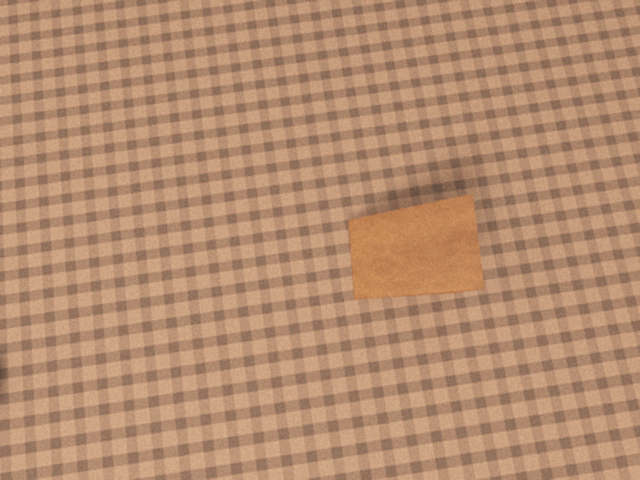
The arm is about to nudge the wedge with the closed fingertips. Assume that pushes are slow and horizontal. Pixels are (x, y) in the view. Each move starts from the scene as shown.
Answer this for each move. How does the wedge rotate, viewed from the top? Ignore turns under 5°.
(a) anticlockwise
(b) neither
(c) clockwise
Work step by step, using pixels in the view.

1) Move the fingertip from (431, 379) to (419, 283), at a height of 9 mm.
Center of mass: (421, 252)
Looking along the push, its line passes 2 mm left of the center of mass.
That leaves almost no lever to turn it.
Answer: b

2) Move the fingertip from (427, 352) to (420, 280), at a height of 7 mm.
Center of mass: (421, 252)
The line of the push goes through the center of mass.
That leaves almost no lever to turn it.
Answer: b
